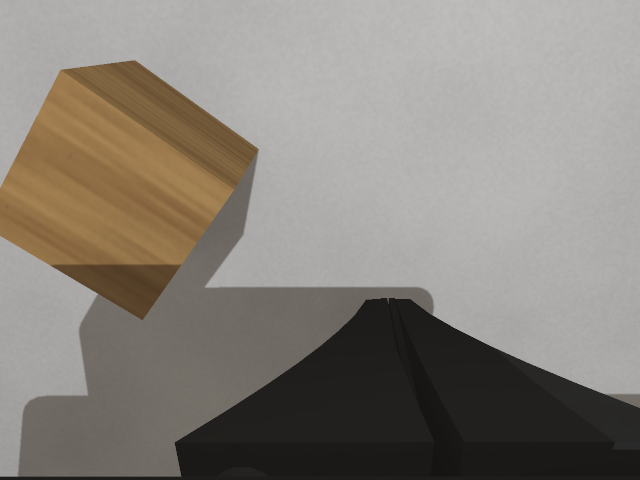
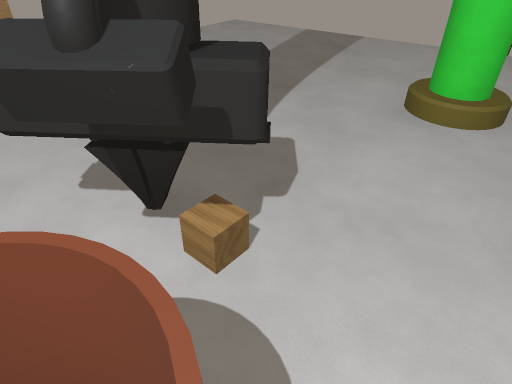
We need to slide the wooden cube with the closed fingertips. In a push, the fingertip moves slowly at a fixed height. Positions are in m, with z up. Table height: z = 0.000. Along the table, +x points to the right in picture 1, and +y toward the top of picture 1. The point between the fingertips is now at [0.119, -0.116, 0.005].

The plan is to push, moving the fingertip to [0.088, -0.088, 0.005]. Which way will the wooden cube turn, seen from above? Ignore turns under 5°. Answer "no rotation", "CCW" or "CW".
CCW

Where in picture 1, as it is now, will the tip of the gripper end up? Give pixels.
[205, 179]

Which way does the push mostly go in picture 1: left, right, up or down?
left

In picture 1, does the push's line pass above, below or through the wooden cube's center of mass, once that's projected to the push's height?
Above it

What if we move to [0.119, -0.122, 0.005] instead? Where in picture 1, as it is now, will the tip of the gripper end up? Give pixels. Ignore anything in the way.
[384, 352]
